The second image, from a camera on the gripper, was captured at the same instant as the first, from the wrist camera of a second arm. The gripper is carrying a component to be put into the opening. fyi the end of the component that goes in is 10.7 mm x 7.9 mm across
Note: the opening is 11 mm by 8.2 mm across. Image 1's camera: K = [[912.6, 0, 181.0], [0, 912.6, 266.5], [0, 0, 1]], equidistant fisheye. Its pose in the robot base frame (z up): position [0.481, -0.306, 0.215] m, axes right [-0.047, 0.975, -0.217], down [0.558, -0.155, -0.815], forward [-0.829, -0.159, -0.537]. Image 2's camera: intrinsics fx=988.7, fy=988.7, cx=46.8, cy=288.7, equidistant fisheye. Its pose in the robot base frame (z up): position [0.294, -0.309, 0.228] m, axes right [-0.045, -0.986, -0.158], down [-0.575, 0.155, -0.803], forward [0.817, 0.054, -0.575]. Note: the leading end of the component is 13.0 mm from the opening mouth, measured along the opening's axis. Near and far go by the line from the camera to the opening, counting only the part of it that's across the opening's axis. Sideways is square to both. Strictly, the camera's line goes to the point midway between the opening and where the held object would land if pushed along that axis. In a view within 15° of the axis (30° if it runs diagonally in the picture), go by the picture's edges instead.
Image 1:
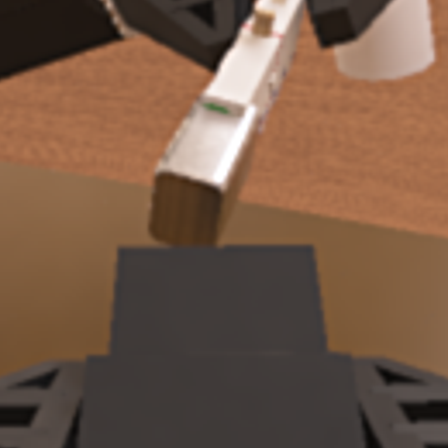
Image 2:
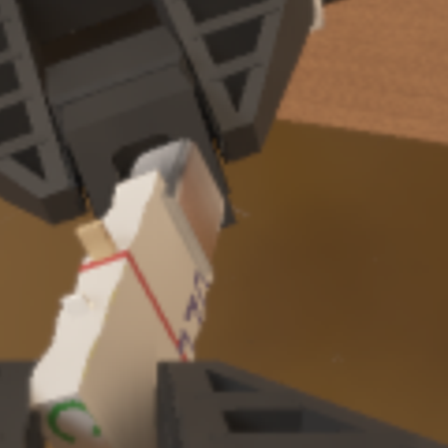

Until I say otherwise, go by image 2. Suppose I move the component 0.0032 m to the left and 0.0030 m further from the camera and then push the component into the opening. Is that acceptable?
Not yet. Swing the component's tail end 18 degrees to the right, pivoting on its leading end. Twist it 8 degrees clockwise, as seen from its tail end. Then make that move, and slide it straight in.

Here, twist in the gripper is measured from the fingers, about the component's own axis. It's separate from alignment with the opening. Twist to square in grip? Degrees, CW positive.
+28°

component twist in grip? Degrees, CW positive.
-28°
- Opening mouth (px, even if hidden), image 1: (215, 323)
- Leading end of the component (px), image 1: (184, 213)
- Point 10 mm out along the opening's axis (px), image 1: (213, 254)
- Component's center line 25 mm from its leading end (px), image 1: (244, 96)
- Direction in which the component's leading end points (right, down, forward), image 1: [-0.31, 0.64, -0.70]
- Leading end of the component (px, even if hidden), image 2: (181, 183)
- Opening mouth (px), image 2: (153, 179)
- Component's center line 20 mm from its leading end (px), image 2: (154, 267)
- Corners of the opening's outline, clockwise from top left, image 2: (111, 153), (168, 132), (193, 204), (137, 224)
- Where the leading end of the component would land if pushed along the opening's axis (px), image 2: (167, 150)
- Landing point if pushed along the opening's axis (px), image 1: (183, 301)

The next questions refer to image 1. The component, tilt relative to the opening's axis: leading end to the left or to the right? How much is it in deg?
Left, 17 degrees

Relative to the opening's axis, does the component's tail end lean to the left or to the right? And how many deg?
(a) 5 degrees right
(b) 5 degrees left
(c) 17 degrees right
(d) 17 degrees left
c

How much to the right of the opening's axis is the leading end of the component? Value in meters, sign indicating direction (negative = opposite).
-0.0031

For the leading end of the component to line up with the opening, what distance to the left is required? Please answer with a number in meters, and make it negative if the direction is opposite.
-0.0031
